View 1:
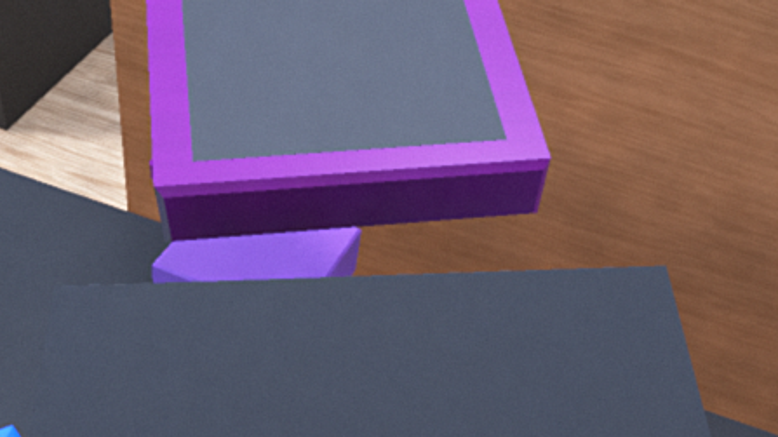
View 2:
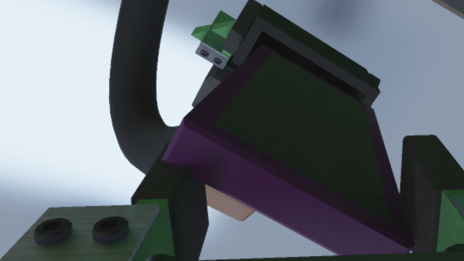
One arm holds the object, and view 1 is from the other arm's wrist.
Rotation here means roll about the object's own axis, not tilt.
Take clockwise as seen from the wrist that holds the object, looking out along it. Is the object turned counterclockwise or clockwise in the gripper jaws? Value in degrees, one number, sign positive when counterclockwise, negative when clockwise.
-31
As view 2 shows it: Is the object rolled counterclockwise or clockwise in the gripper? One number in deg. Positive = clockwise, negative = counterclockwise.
31
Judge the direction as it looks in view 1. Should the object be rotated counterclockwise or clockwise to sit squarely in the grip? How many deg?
31 degrees clockwise
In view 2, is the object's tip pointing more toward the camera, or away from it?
away
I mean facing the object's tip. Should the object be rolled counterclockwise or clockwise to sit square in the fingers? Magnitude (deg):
31 degrees clockwise
